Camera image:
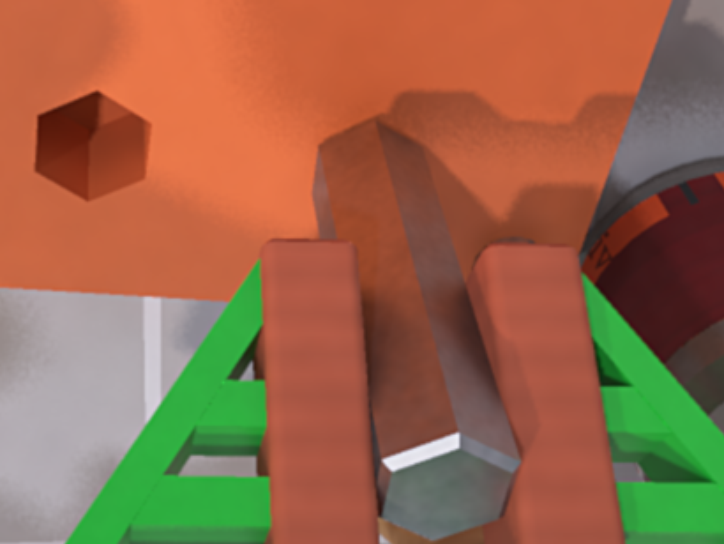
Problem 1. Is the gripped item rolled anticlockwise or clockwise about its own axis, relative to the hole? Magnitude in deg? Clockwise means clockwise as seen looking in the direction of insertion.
anticlockwise, 4°

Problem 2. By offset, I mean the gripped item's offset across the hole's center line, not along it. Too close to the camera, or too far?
Too far.

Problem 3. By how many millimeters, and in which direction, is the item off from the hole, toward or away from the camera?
5.1 mm away from the camera

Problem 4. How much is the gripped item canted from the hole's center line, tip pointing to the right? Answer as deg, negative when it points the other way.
1

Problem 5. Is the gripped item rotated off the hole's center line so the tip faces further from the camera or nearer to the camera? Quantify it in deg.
nearer, 2°

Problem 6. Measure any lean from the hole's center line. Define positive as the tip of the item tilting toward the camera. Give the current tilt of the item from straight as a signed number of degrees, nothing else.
2
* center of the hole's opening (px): (92, 147)
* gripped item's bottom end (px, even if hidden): (365, 166)
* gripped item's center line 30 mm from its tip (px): (435, 450)
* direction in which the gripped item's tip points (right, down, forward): [-0.01, -0.63, 0.77]
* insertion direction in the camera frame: [-0.03, -0.60, 0.80]
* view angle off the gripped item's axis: 36°

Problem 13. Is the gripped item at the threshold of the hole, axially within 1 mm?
yes
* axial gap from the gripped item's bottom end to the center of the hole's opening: 0.3 mm
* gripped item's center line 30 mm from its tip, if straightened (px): (445, 437)
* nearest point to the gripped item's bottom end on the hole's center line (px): (92, 149)
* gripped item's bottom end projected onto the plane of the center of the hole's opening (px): (364, 164)
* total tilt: 2°
